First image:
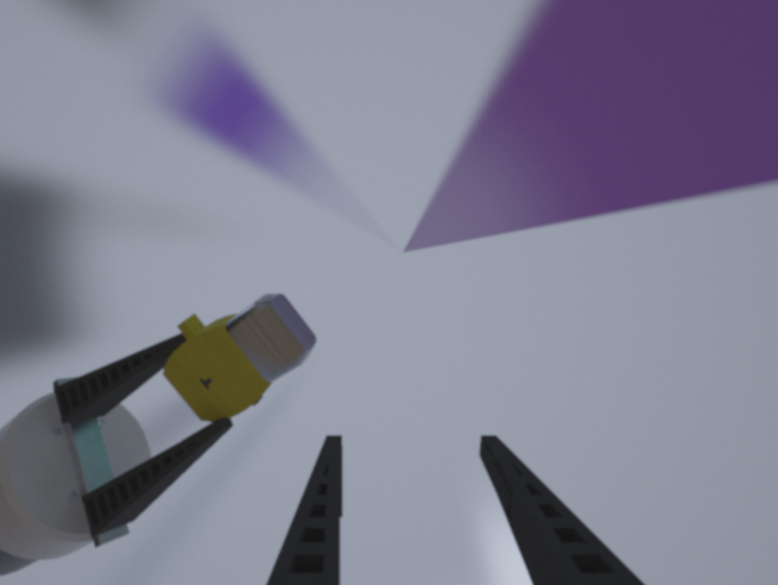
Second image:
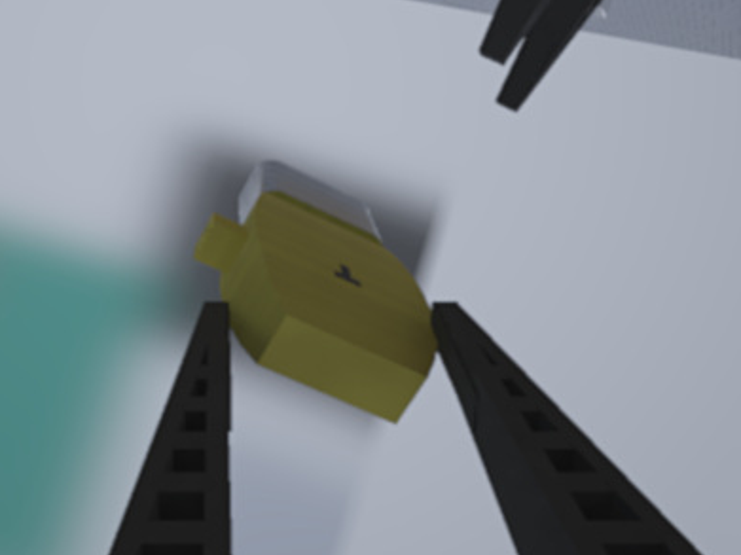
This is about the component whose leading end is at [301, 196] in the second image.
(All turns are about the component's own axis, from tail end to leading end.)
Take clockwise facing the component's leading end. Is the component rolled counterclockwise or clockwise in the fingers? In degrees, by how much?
27° counterclockwise
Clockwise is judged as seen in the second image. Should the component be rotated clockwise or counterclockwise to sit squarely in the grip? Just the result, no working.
counterclockwise
